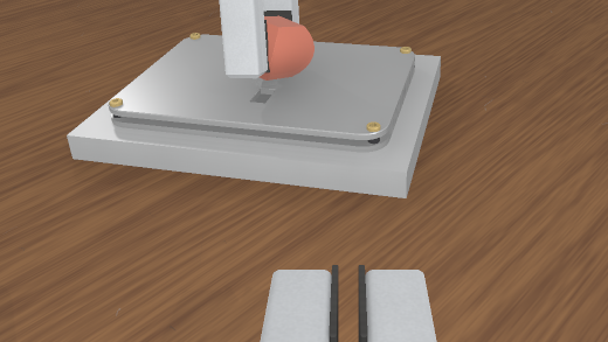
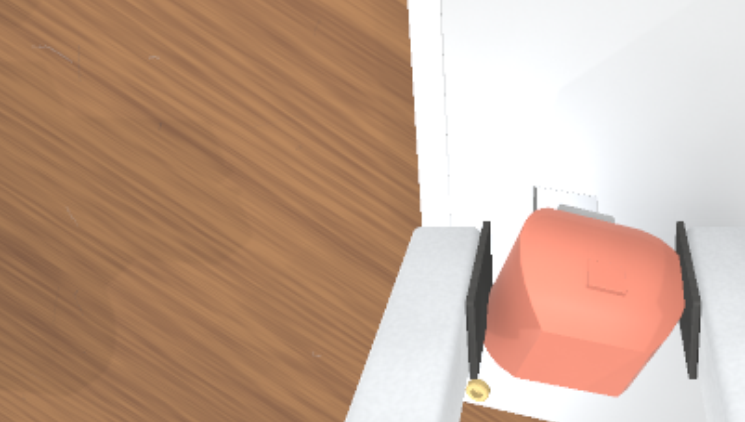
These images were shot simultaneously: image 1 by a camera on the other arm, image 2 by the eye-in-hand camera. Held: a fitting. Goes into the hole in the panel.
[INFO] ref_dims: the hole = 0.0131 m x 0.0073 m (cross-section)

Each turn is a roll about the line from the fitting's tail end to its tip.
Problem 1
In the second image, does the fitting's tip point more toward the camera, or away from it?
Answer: Away
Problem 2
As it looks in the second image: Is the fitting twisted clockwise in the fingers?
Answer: Yes
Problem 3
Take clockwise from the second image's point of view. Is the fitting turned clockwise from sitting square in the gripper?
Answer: Yes
